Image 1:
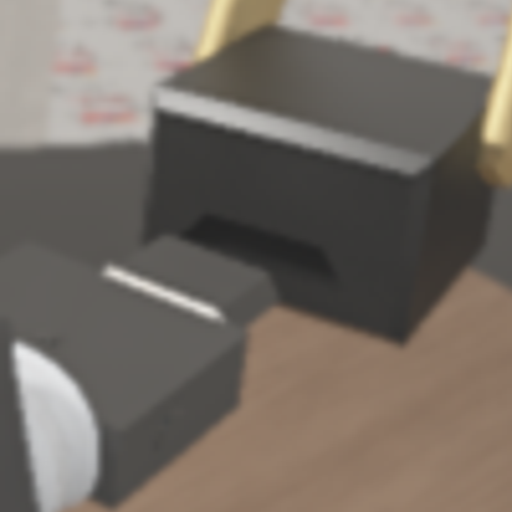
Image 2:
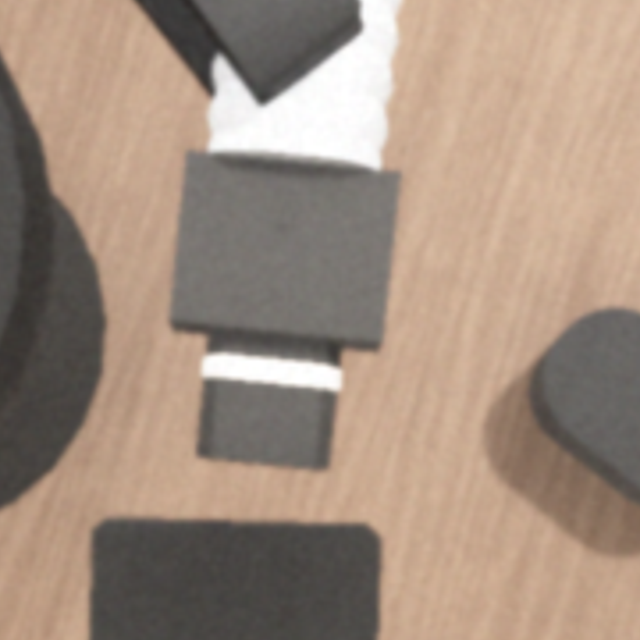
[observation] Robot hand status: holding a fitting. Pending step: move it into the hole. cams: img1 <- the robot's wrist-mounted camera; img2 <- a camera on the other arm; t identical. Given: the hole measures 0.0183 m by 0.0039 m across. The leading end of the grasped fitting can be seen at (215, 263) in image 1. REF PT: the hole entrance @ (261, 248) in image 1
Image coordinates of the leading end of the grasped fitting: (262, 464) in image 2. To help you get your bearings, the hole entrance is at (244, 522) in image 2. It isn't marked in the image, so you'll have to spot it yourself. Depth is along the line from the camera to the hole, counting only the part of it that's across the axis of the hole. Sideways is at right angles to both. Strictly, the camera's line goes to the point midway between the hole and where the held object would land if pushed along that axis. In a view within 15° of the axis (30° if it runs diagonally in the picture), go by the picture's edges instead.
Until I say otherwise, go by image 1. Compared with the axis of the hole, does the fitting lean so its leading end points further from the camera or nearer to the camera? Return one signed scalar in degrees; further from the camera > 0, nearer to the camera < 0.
-4

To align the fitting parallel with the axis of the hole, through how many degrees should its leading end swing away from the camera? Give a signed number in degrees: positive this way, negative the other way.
4

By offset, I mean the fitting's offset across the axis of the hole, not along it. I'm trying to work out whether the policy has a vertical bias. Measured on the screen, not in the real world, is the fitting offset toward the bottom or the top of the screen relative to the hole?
Top

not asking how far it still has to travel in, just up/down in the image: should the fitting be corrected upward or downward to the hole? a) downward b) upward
a

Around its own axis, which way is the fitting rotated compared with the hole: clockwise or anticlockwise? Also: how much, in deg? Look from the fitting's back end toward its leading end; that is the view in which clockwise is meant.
clockwise, 1°

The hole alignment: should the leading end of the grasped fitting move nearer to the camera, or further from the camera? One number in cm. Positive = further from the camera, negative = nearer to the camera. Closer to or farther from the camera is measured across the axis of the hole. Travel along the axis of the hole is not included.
-0.08
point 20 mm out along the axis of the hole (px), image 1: (158, 334)
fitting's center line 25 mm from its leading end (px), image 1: (47, 378)
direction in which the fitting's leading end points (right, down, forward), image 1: [0.68, -0.31, 0.66]
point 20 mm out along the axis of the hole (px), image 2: (249, 333)
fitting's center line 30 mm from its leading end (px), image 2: (291, 182)
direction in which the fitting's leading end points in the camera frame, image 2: [-0.10, 0.99, 0.01]
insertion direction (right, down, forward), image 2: [-0.03, 1.00, 0.04]
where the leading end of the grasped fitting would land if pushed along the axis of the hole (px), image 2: (260, 522)
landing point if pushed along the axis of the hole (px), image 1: (245, 239)
